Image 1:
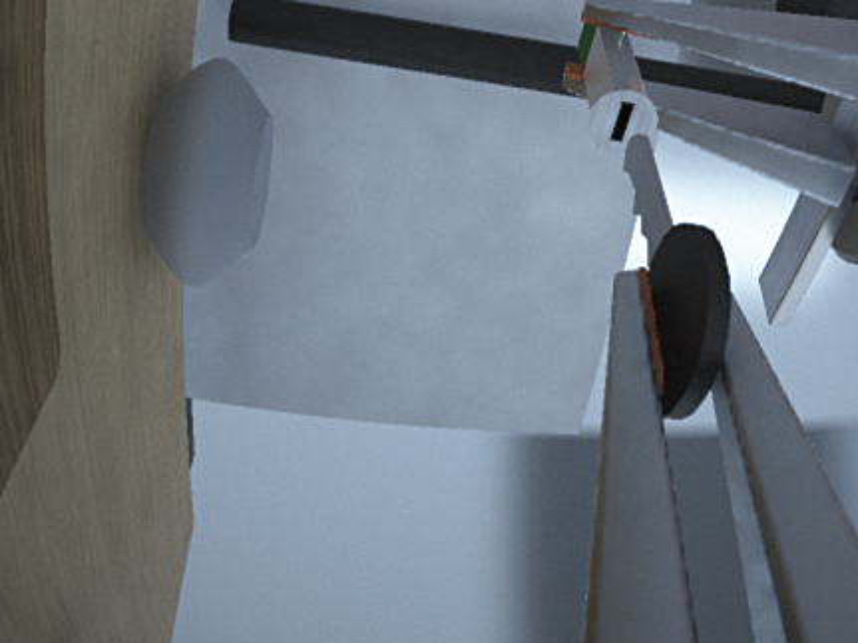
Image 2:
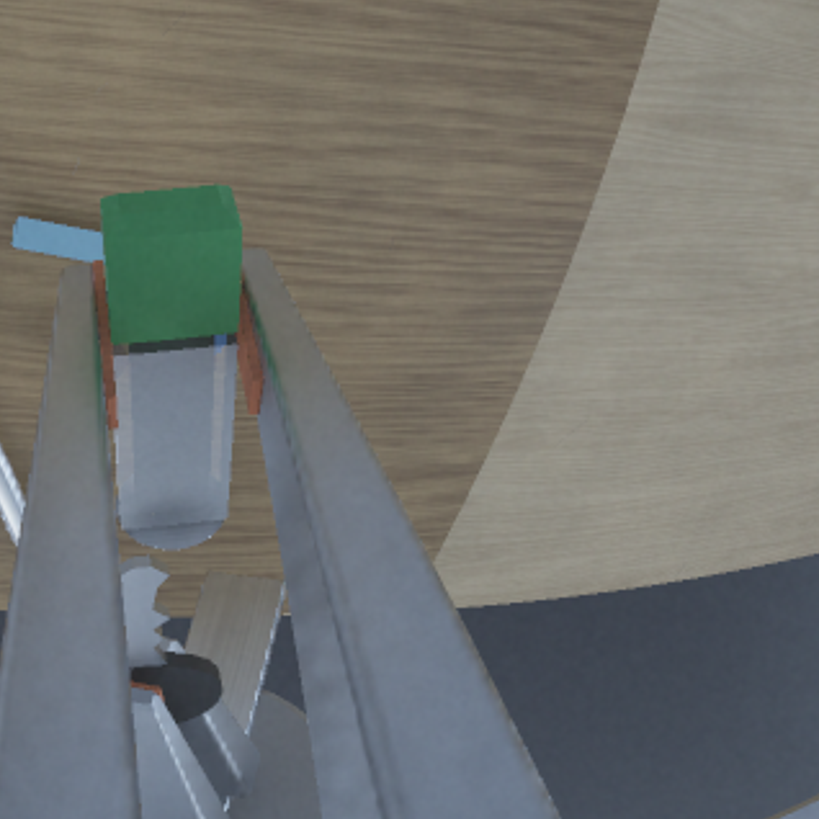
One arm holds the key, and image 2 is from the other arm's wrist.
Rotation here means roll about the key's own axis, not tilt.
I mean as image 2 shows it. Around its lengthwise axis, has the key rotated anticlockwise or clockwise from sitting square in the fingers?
anticlockwise
